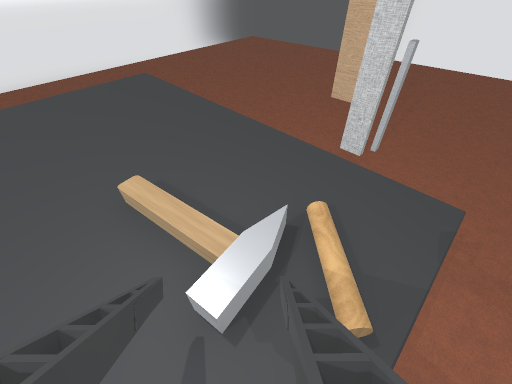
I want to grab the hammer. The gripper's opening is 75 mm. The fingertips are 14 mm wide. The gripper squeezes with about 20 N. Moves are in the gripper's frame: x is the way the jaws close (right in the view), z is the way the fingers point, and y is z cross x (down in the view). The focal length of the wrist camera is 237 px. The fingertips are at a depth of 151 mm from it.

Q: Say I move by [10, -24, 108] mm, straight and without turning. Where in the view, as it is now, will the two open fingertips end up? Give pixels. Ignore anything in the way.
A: [211, 220] and [280, 220]

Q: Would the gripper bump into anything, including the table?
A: Yes

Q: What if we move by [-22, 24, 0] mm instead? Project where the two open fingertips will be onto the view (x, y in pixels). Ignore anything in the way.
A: [130, 323] and [245, 322]

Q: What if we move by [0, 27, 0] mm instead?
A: [164, 328] and [280, 328]
